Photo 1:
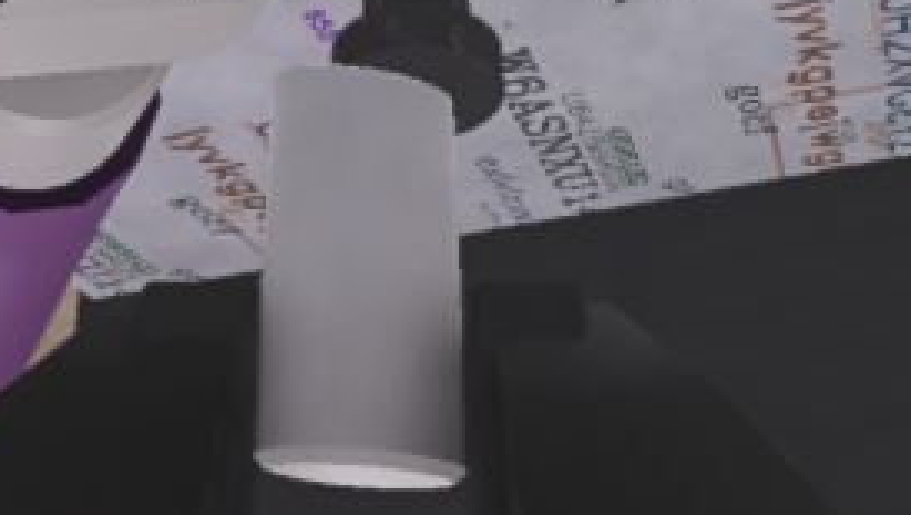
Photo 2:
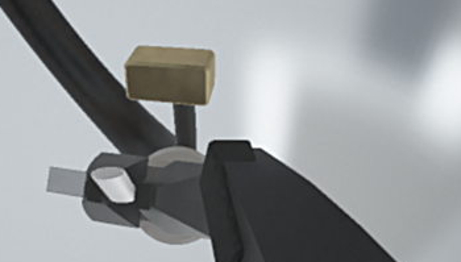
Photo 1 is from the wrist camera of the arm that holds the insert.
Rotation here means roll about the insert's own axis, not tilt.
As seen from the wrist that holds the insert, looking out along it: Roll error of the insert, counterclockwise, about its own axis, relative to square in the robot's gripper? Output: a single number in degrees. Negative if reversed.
-13
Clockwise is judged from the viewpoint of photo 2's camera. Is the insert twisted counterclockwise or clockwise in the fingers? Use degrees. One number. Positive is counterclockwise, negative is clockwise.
13
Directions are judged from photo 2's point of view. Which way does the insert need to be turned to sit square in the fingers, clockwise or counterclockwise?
Clockwise
